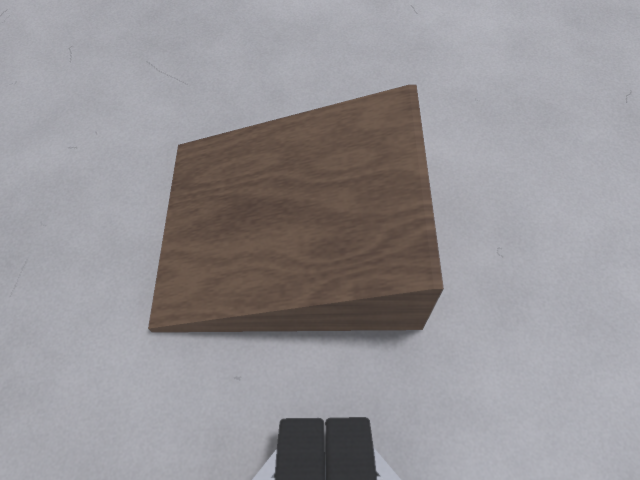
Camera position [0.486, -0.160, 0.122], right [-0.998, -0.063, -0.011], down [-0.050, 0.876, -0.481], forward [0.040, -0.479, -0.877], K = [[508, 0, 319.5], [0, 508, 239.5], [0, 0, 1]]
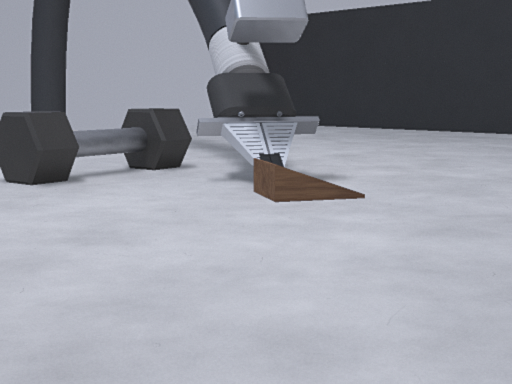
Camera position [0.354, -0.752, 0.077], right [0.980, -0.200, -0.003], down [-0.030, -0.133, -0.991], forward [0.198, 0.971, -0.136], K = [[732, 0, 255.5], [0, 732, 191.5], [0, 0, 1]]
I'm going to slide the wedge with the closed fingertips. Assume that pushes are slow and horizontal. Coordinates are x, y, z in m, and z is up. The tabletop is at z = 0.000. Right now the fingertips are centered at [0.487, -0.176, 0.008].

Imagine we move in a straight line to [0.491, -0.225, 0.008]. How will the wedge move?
It slides along with almost no turn.

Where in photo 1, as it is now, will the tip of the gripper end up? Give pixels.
[321, 234]

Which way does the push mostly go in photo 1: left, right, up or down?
up

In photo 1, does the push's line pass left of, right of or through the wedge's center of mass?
Through it
